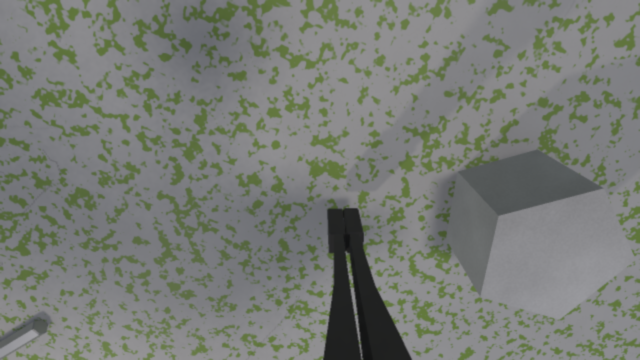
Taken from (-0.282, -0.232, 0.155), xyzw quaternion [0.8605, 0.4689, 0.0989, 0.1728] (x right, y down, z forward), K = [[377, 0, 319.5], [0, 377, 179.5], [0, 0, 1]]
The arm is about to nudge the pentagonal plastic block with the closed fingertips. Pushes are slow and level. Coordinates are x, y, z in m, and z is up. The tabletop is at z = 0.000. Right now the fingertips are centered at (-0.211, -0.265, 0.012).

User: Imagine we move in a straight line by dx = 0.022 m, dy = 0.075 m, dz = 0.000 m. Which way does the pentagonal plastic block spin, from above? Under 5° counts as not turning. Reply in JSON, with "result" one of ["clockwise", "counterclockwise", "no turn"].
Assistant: {"result": "clockwise"}

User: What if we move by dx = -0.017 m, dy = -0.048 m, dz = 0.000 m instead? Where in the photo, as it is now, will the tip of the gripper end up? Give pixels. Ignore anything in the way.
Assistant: (229, 240)

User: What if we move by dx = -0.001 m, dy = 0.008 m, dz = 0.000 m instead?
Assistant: (356, 206)

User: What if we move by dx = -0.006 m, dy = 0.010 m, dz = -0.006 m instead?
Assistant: (354, 189)

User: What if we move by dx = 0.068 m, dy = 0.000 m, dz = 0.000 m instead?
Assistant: (415, 320)
